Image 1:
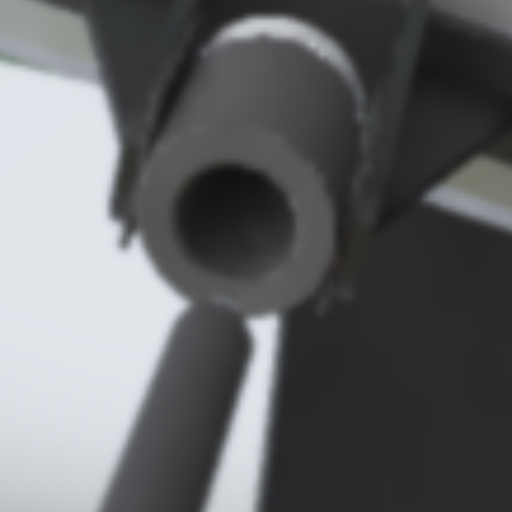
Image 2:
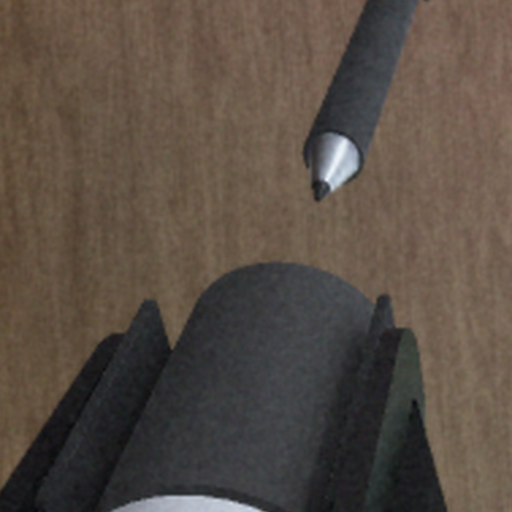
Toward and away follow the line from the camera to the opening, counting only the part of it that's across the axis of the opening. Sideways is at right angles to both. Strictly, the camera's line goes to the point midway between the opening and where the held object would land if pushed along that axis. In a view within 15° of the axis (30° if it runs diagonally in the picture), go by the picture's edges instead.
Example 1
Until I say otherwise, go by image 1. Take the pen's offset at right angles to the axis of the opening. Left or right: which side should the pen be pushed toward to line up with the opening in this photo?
left
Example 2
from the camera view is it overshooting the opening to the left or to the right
to the right
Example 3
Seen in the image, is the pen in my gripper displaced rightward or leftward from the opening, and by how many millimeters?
Rightward, 1.9 mm
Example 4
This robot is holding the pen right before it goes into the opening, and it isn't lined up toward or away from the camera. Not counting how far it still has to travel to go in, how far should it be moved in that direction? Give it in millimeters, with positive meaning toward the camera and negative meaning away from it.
-4.4 mm
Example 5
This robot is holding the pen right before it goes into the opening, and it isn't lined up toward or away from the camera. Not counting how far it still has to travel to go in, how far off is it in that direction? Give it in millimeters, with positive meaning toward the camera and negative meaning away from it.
+4.4 mm
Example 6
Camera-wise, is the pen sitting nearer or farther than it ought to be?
nearer
